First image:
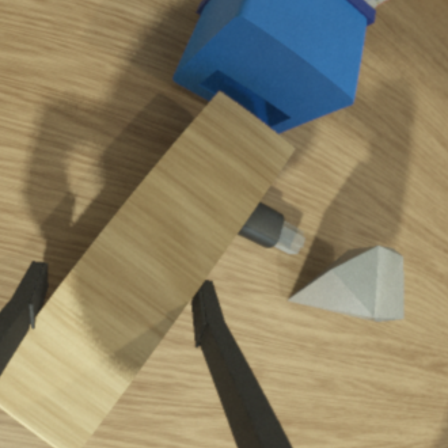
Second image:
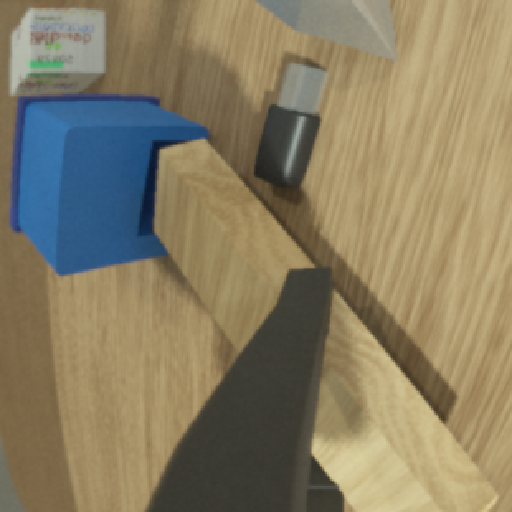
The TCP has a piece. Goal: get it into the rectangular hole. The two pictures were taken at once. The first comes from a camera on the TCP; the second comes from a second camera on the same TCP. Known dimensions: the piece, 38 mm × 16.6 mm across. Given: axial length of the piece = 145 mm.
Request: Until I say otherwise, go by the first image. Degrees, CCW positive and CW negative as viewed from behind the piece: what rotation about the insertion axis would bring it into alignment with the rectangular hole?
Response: -16°
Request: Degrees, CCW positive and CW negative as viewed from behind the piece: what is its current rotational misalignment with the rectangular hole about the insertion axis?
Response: 16°
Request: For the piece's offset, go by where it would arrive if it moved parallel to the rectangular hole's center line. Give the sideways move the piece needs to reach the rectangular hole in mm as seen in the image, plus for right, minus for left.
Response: -6.3 mm
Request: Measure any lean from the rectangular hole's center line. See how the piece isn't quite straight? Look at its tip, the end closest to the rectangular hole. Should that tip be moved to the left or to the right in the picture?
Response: Left
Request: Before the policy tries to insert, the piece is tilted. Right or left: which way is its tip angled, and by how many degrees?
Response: Right, 15 degrees
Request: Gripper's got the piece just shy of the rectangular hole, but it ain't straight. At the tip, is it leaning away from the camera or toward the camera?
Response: Away
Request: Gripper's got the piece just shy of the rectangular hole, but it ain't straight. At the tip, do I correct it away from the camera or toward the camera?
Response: Toward
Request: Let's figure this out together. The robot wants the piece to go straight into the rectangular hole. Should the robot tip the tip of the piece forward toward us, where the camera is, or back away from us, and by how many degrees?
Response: Forward toward us, 7 degrees.
